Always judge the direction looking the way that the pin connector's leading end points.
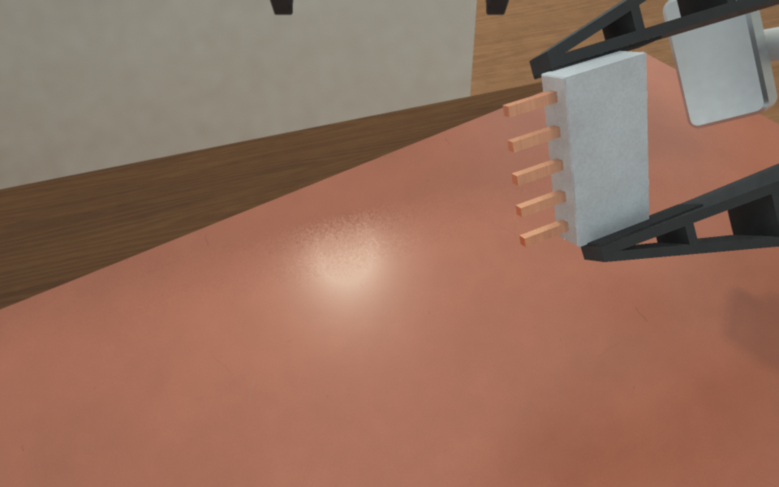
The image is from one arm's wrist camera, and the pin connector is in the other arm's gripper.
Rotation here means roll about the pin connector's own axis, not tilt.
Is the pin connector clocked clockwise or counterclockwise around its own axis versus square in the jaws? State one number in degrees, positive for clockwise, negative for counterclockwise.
-18
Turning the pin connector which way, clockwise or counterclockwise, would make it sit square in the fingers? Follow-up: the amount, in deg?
Clockwise, 18 degrees
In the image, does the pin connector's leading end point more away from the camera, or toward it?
Toward
